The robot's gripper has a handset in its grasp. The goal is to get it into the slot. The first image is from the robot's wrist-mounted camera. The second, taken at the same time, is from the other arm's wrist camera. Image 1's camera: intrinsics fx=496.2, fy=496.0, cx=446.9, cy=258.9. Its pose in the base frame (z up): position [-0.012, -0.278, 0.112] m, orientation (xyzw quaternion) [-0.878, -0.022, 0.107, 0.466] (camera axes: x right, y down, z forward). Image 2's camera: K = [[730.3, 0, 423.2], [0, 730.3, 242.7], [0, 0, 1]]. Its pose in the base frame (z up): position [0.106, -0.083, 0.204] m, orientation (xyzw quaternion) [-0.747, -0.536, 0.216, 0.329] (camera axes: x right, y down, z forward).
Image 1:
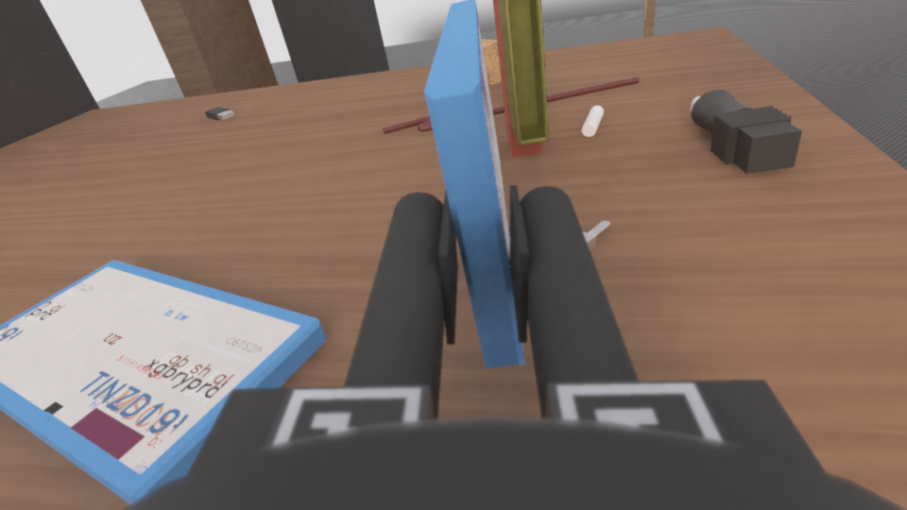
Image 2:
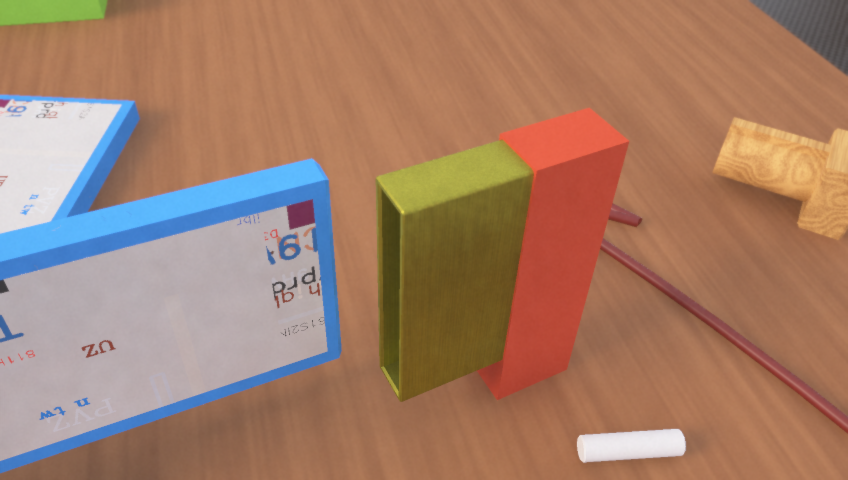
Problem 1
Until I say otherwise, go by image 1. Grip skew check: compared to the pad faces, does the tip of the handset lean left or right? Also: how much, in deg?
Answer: 0°
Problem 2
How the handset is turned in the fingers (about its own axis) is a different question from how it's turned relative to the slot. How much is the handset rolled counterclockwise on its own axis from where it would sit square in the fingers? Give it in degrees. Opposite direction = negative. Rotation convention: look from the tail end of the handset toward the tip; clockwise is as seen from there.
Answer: 7
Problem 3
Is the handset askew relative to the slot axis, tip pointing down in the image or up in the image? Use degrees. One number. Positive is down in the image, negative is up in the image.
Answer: 0
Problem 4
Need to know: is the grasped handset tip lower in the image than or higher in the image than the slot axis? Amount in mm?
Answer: 8.7 mm lower
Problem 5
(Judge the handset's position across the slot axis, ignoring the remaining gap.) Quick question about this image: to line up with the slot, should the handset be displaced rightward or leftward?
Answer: It should be displaced rightward.
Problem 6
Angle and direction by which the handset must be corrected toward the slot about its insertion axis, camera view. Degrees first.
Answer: 2° clockwise
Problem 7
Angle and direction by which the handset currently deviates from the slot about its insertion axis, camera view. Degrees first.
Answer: 2° counterclockwise
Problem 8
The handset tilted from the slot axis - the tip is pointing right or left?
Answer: right
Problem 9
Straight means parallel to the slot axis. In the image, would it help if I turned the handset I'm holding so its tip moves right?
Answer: No
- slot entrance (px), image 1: (527, 63)
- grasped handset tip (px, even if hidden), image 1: (477, 87)
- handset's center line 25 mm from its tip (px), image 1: (478, 103)
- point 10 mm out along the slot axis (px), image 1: (530, 68)
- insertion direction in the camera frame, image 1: [0.00, -0.55, 0.83]
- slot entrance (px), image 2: (389, 301)
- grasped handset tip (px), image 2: (331, 266)
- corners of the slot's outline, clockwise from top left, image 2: (378, 187), (399, 214), (397, 394), (381, 367)
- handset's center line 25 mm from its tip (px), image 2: (246, 291)
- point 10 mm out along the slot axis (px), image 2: (354, 314)
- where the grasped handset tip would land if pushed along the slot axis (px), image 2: (354, 258)
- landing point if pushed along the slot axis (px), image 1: (476, 83)
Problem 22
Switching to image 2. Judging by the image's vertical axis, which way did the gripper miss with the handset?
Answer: Up
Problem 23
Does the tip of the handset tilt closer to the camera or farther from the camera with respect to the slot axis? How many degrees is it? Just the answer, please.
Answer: 1° closer
